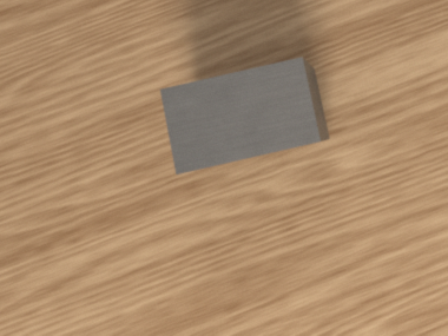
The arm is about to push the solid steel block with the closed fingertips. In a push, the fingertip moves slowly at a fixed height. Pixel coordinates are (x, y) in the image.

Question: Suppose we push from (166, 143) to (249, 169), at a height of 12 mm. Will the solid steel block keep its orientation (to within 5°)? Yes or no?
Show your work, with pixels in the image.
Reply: In the image, it goes mostly right.
The center of mass is at (252, 116). Projected to the push's height, it's at (259, 116).
The push's line passes below the center of mass.
Pushing right, below the center of mass, turns it counterclockwise.
Answer: No
